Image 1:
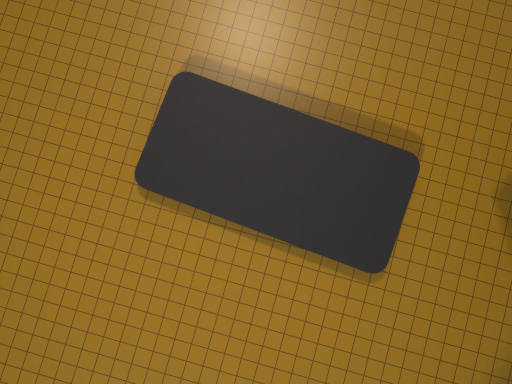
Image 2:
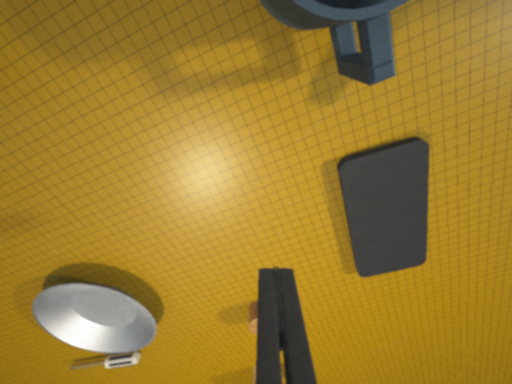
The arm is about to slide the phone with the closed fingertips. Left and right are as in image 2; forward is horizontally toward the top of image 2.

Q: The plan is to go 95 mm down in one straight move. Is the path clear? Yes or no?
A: Yes
